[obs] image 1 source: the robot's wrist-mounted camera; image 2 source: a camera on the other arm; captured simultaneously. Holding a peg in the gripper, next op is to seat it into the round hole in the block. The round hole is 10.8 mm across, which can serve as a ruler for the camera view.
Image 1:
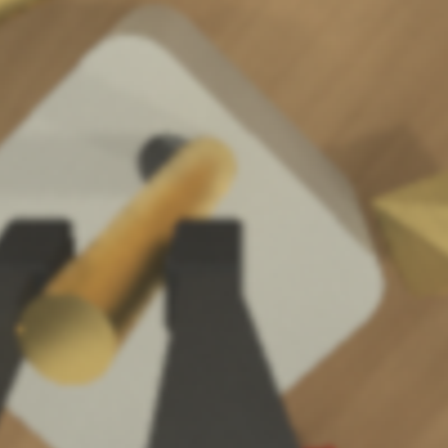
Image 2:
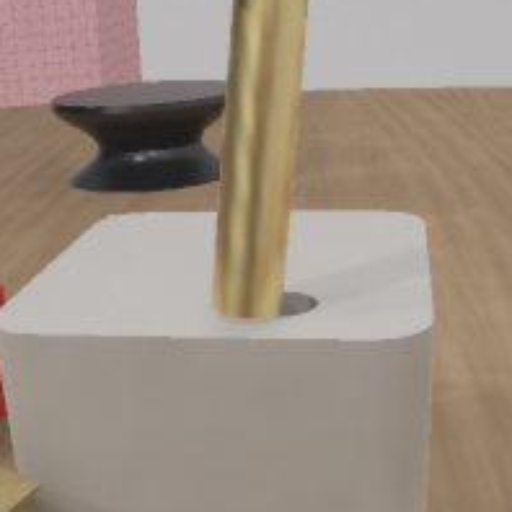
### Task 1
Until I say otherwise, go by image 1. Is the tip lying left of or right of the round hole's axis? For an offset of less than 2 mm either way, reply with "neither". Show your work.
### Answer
Tip at (206, 166), round hole at (168, 164)
Gap along the axis ≈ 0.9 mm
Pushed straight in, it lands at (206, 165)
Its miss has a component of 38.2 px right
Scale that way ≈ 5.91 px/mm
Offset = 38.2 / 5.91 = 6.5 mm
Answer: Right
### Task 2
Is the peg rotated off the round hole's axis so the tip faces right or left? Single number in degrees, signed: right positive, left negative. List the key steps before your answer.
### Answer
Tip at (206, 166)
50 mm back along its center line: (130, 260)
If it were straight, that would be at (190, 264)
The difference has a component of 60.0 px left
At about 7.98 px/mm, that's 60.0 / 7.98 = 7.5 mm
Its back end leans asin(7.5 / 50) = 9° that way, so its tip points right
Answer: 9
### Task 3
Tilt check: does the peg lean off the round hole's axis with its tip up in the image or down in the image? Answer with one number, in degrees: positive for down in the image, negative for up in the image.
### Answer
0
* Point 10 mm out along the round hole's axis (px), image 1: (163, 179)
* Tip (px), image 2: (246, 308)
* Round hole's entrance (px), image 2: (282, 303)
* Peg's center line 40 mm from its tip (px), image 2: (268, 31)
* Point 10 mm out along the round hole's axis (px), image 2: (279, 239)
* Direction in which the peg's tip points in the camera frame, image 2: [-0.07, 0.96, 0.26]
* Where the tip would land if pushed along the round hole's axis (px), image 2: (246, 314)
